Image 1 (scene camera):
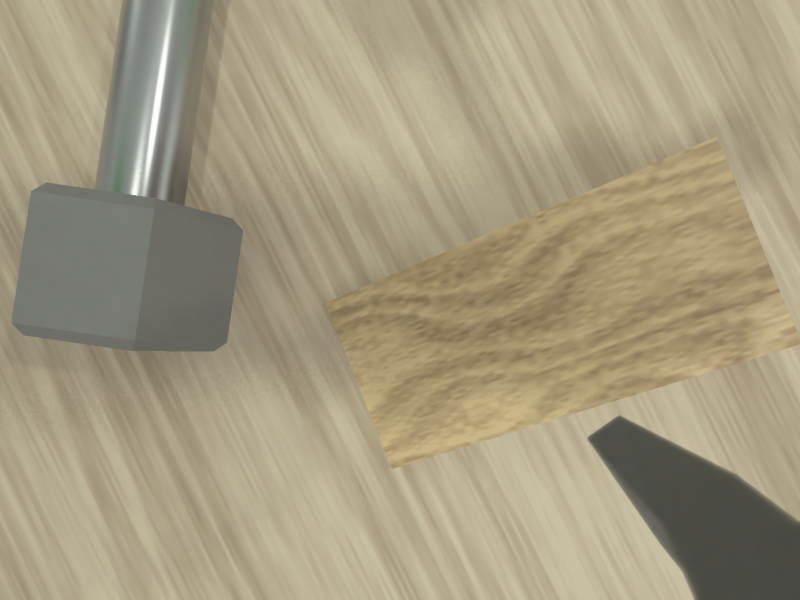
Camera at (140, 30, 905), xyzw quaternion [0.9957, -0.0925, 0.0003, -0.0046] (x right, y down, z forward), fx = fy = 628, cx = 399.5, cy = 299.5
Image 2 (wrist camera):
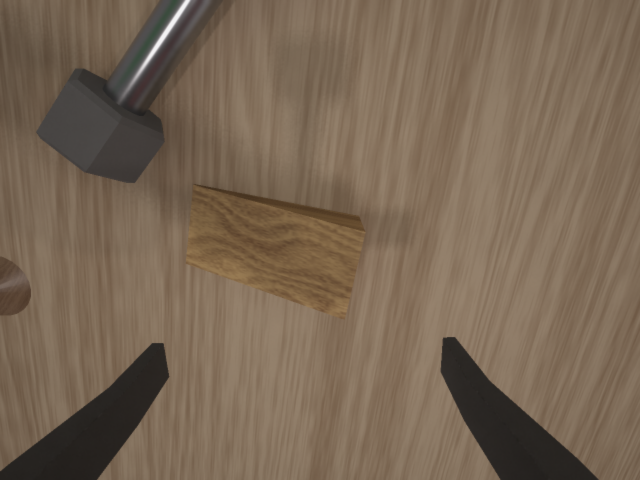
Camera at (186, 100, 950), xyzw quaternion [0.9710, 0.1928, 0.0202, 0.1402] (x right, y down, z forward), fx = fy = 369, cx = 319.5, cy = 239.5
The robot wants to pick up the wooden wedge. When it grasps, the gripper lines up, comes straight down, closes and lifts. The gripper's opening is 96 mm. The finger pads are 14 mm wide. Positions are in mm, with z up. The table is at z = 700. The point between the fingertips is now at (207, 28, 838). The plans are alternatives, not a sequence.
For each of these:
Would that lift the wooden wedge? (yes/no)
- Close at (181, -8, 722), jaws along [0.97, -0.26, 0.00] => no
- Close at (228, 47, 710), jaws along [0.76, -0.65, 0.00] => no
